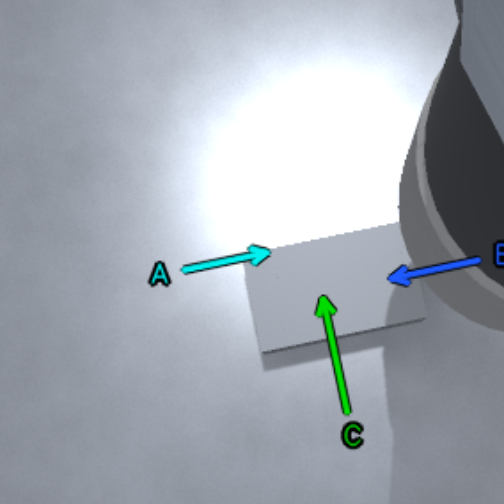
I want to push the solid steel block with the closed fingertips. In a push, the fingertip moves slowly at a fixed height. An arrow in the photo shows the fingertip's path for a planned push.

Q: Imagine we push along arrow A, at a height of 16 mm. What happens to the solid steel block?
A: It slides, and turns clockwise by about 10° (seen from above).
